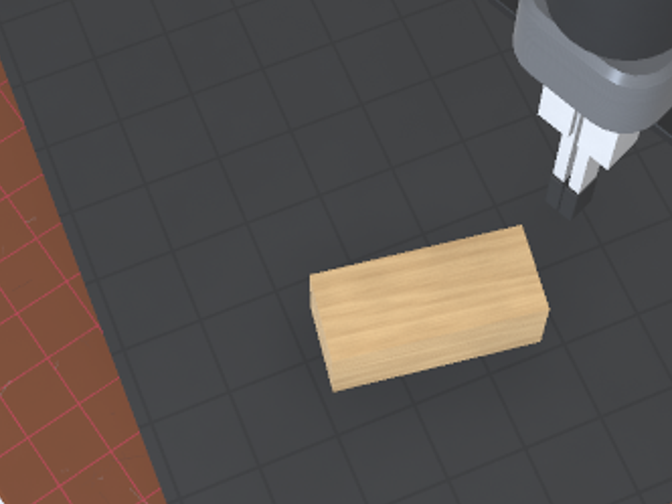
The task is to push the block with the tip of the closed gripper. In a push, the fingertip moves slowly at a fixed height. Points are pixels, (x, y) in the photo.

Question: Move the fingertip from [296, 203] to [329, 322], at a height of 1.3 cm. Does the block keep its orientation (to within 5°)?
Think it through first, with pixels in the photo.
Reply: In the photo, it goes mostly down.
The center of mass is at [426, 308]. Projected to the push's height, it's at [426, 314].
The push's line passes left of the center of mass.
Pushing down, left of the center of mass, turns it counterclockwise.
Answer: No
